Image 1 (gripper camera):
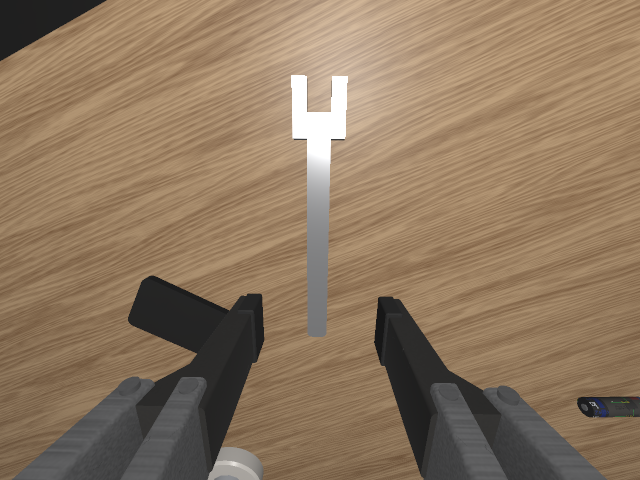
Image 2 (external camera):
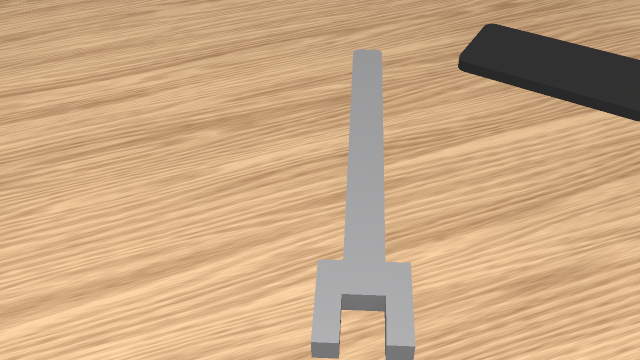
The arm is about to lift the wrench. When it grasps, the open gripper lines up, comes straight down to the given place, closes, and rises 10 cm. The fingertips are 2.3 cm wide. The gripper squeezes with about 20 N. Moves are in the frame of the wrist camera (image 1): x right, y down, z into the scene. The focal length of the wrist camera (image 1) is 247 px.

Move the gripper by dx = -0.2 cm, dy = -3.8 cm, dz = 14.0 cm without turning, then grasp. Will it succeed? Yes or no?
Yes

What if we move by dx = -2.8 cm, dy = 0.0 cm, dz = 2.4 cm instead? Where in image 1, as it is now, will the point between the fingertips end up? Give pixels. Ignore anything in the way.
[270, 305]

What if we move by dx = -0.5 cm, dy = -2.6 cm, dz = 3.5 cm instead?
[312, 258]

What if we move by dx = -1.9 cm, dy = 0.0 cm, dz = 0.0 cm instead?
[280, 319]

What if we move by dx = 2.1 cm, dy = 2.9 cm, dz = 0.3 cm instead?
[362, 375]
